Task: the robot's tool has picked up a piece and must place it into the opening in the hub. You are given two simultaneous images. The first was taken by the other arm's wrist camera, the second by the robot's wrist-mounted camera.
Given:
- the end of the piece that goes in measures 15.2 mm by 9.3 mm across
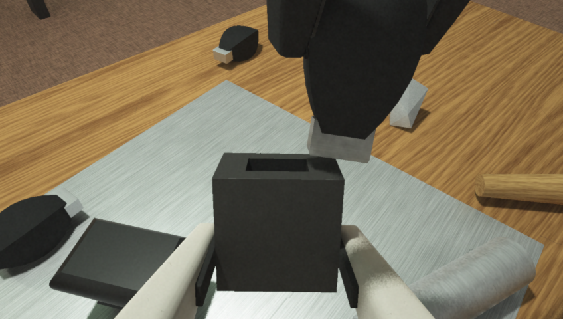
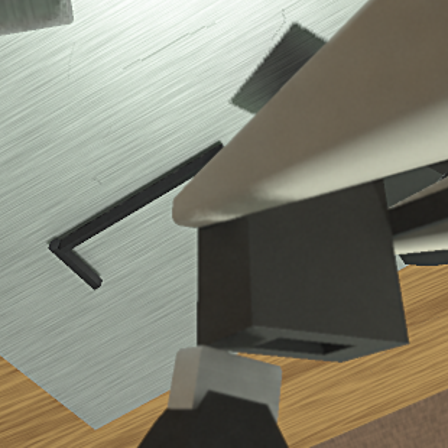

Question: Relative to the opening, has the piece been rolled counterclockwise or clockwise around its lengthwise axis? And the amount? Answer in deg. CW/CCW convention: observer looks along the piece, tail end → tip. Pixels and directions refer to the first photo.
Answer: Clockwise, 1°
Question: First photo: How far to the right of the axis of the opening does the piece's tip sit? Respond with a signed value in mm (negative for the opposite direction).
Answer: +15.2
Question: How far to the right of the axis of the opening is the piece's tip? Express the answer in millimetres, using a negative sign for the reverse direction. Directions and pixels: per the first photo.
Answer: +15.2
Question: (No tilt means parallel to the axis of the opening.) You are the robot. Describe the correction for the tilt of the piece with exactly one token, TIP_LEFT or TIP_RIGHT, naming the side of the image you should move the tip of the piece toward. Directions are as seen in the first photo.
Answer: TIP_RIGHT
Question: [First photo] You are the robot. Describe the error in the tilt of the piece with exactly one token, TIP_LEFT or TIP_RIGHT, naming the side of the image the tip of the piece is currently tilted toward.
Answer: TIP_LEFT
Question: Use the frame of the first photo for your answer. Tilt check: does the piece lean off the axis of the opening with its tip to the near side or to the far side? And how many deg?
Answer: Near side, 7°
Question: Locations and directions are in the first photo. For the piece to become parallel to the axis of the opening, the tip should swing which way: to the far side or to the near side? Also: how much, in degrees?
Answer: Far side, 7°
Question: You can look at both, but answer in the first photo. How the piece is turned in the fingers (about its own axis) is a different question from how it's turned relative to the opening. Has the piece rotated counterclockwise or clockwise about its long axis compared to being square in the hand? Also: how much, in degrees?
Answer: Clockwise, 27°
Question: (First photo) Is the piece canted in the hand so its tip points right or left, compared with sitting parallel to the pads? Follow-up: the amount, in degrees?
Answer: Left, 10°
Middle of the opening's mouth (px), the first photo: (277, 164)
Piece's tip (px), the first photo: (336, 155)
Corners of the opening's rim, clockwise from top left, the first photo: (248, 158), (306, 159), (309, 171), (245, 171)
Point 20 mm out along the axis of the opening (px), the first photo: (278, 88)
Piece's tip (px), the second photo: (229, 357)
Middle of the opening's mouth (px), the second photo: (303, 346)
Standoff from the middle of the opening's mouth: 2.9 mm
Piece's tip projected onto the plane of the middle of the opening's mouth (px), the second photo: (228, 338)
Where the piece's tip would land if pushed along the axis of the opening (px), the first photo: (335, 166)
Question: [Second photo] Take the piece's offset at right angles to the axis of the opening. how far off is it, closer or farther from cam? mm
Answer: closer, 8.4 mm
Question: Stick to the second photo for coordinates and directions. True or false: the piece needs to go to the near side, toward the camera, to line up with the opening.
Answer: False
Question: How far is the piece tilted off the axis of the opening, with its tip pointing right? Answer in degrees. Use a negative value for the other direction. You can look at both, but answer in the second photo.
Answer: +10
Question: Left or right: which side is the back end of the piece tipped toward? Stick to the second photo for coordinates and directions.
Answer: Left
